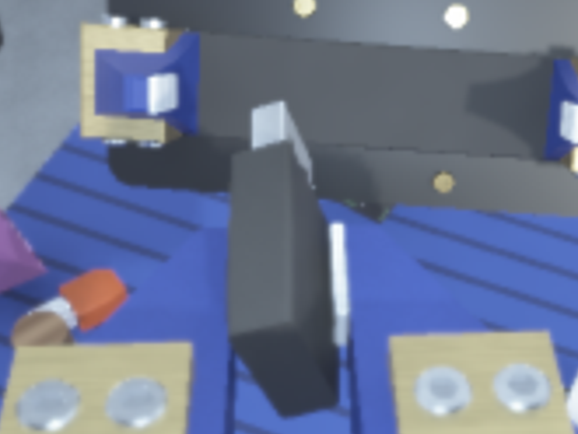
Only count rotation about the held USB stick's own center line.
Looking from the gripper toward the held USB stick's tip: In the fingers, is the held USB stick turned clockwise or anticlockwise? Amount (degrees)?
20 degrees anticlockwise
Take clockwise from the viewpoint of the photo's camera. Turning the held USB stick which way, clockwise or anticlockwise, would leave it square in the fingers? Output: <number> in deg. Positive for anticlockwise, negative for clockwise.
-20
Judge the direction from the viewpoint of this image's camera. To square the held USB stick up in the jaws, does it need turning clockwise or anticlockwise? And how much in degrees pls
20 degrees clockwise
